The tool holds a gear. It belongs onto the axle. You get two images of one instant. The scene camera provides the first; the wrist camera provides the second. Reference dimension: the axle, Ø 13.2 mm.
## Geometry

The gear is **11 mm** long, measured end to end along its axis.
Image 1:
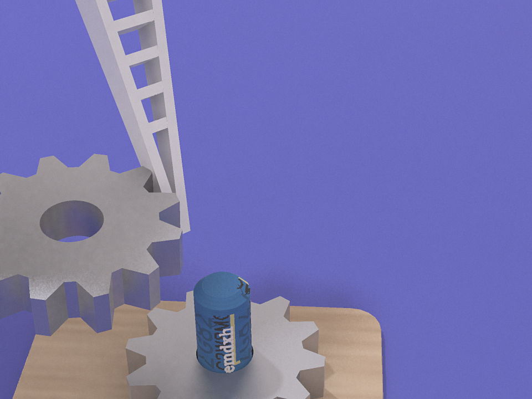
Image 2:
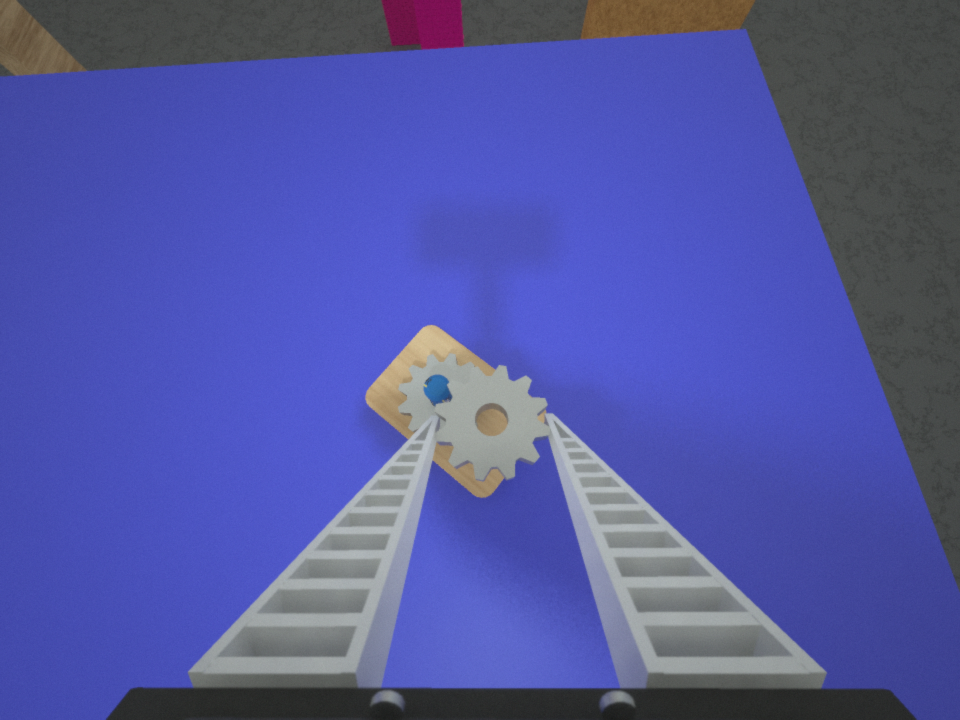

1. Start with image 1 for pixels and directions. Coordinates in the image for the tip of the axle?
(221, 284)
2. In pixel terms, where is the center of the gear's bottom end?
(75, 256)
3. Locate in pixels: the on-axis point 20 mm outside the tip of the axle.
(218, 215)
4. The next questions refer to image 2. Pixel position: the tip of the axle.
(436, 386)
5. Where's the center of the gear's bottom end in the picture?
(491, 424)
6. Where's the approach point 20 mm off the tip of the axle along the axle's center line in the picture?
(429, 376)
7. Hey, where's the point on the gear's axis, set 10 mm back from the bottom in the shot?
(491, 419)
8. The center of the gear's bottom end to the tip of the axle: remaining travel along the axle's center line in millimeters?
8 mm
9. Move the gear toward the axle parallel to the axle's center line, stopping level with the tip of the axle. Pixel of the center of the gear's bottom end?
(491, 426)
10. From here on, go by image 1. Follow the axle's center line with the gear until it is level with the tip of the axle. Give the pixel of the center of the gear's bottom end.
(80, 283)
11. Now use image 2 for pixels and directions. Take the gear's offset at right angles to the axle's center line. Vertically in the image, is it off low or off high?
Low
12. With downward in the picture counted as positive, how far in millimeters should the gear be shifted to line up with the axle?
-19 mm
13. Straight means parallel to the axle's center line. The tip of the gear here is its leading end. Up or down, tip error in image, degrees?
Down 4°
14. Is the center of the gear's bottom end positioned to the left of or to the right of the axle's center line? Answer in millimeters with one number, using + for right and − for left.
27
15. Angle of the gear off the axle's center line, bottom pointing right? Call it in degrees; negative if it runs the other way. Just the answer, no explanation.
0
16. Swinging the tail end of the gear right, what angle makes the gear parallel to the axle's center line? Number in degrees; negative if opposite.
0
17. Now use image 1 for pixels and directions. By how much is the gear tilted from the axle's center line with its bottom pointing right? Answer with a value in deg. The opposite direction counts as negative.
-2
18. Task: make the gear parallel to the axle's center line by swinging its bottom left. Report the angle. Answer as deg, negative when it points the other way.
-2
